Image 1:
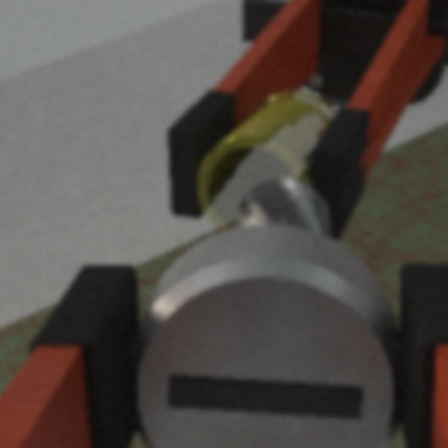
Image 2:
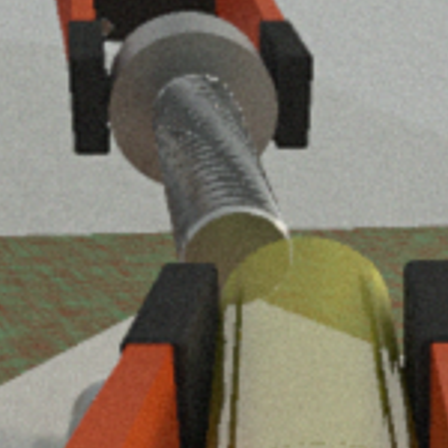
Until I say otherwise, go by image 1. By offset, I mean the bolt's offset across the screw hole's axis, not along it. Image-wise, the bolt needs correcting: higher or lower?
Higher
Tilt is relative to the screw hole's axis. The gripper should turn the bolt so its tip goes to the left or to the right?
So the tip goes to the right.
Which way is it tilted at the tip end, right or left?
left
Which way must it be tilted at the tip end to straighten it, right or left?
right
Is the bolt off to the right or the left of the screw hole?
It's off to the right.
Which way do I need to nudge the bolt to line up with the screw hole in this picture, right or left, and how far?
Left, 10.8 mm
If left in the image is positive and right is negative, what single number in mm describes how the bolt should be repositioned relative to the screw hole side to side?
+10.8 mm
